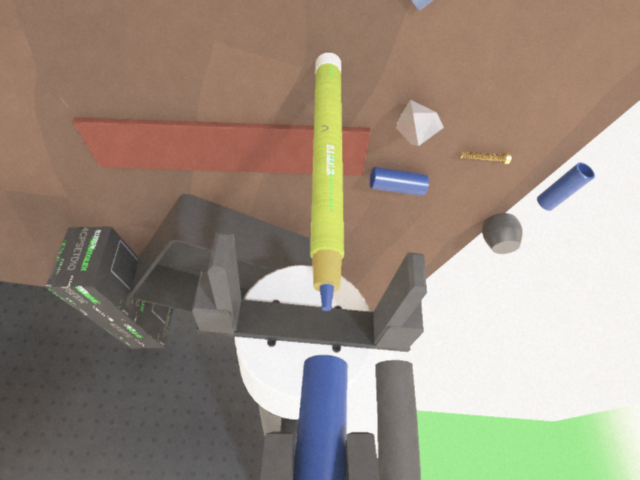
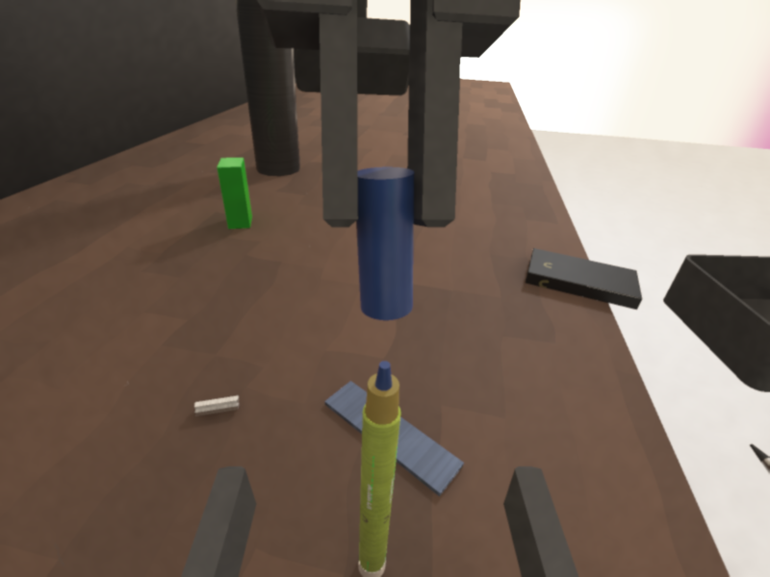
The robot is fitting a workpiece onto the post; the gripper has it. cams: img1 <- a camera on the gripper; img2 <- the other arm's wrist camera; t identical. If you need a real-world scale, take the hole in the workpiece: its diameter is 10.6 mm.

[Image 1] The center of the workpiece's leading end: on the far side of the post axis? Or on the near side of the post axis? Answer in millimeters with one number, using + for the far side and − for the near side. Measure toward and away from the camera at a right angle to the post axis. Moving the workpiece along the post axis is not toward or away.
-2.2
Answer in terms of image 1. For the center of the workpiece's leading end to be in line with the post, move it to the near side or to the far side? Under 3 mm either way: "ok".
ok
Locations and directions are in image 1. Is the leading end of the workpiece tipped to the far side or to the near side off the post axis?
far side
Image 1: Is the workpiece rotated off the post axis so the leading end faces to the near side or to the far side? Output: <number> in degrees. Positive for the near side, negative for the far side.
-8
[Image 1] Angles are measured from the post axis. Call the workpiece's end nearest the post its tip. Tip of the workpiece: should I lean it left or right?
Left.
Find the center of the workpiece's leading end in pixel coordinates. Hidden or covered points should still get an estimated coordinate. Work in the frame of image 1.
(325, 363)
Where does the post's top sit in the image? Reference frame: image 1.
(326, 308)
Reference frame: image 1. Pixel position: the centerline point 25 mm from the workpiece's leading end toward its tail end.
(320, 455)
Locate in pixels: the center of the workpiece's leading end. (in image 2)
(386, 307)
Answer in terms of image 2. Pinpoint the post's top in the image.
(384, 364)
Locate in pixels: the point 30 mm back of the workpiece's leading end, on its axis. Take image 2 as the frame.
(384, 190)
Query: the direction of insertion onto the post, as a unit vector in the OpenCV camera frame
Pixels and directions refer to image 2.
[-0.04, 0.83, 0.56]
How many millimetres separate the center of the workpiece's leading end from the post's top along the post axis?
18.2 mm
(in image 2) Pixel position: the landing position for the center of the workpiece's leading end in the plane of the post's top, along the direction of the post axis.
(383, 359)
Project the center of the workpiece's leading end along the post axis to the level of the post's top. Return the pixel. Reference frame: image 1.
(326, 306)
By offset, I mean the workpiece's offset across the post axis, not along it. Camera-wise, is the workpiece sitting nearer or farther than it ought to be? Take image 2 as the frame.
farther
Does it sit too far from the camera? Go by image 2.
Yes.
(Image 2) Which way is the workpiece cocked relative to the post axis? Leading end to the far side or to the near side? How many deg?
near side, 8°
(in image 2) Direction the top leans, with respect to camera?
Away from the camera.
